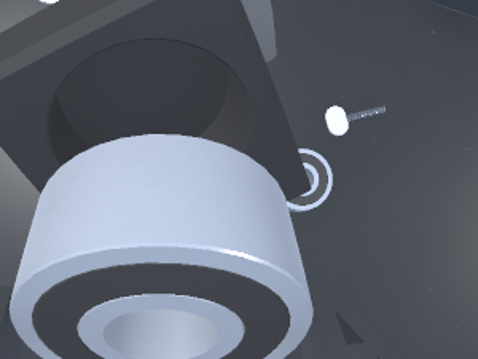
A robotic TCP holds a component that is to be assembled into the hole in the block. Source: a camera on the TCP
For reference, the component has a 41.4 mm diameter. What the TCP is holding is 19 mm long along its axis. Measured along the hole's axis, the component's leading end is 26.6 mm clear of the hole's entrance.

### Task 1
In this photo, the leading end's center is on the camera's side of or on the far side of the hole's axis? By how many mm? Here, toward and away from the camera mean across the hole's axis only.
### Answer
Far side, 1.2 mm
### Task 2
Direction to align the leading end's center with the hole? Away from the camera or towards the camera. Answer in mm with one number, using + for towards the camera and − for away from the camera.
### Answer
1.2
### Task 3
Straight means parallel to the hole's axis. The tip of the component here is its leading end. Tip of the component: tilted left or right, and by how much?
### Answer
Right by 6.9°
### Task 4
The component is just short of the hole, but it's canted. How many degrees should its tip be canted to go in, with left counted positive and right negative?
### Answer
+6.9°
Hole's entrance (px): (150, 134)
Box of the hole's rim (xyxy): [48, 41, 249, 206]
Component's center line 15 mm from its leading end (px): (161, 313)
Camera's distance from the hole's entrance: 9.5 cm
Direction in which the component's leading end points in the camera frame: [0.02, -0.53, 0.85]
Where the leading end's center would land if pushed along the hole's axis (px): (148, 139)
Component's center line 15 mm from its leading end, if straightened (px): (174, 312)
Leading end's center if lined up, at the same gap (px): (165, 230)
